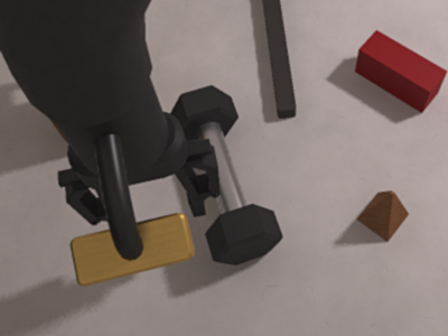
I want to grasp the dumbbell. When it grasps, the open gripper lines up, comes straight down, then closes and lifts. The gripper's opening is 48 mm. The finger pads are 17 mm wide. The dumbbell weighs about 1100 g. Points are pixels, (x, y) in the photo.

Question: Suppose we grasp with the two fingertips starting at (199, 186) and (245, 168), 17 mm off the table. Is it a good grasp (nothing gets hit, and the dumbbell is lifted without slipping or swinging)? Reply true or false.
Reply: true
